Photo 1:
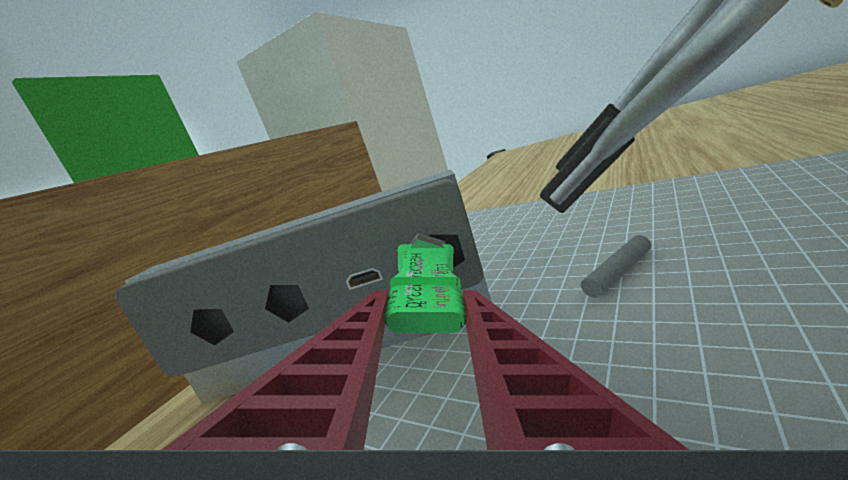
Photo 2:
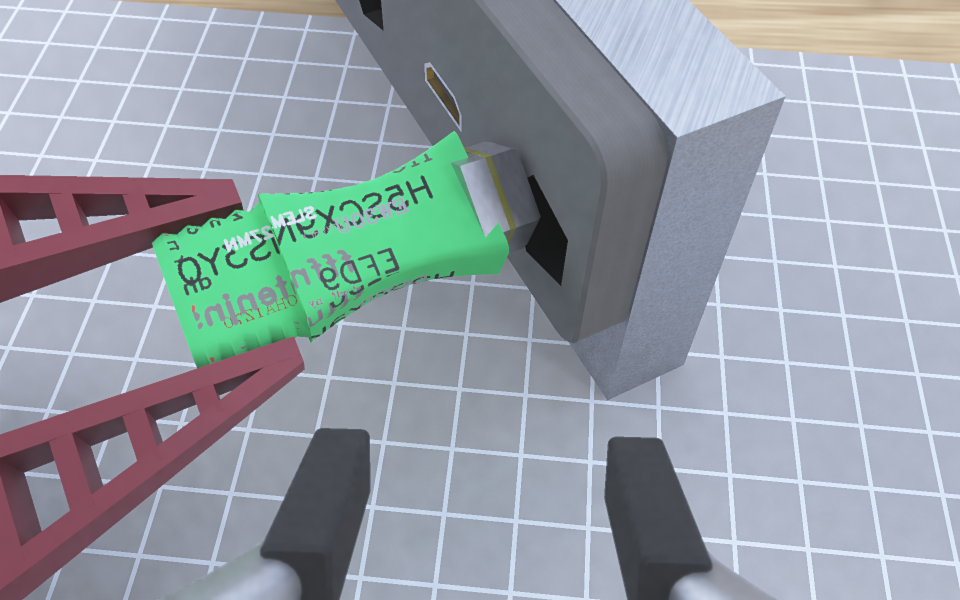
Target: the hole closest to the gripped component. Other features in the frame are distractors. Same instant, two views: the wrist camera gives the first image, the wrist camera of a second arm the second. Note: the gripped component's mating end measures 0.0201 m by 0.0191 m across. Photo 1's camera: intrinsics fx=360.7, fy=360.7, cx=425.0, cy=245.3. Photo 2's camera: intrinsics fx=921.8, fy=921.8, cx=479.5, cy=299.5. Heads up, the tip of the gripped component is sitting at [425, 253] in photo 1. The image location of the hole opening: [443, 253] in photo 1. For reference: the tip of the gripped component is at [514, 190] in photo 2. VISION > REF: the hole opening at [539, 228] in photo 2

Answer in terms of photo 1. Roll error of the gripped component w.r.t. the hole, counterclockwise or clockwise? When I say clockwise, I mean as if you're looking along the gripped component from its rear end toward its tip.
clockwise
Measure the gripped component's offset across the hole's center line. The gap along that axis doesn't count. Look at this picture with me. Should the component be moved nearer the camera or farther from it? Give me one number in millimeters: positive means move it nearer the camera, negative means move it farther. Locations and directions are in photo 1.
-1.6 mm
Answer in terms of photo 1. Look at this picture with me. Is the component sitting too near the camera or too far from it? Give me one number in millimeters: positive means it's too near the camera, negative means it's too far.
+1.6 mm
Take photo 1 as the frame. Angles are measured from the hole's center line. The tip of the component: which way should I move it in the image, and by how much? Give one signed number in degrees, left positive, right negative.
2.2°
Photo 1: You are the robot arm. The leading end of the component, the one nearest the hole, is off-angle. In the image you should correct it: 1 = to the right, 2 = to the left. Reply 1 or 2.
2
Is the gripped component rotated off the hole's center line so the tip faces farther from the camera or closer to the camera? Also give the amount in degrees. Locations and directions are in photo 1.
0.4° closer
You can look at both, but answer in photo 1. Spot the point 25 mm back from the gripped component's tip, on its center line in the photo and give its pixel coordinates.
[425, 275]
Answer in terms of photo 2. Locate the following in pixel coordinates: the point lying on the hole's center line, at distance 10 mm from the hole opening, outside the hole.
[487, 248]
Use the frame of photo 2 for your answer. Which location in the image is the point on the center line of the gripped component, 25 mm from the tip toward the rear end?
[380, 236]
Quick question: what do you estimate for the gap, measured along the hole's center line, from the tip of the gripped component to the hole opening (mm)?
0.9
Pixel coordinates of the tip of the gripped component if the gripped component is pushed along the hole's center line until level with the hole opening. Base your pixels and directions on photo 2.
[518, 189]
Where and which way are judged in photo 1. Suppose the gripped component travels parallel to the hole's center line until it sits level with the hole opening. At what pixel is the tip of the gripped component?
[425, 253]
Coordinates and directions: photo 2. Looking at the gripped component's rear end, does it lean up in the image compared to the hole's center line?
yes
